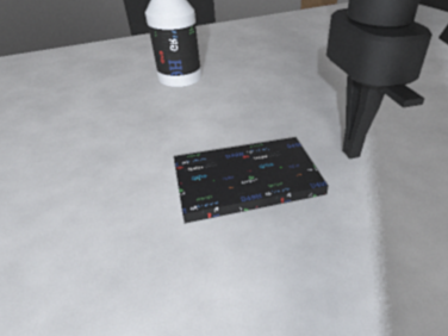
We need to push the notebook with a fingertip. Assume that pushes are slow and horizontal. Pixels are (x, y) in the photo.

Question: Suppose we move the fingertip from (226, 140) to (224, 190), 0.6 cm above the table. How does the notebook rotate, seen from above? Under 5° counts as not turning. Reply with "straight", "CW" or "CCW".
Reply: CCW
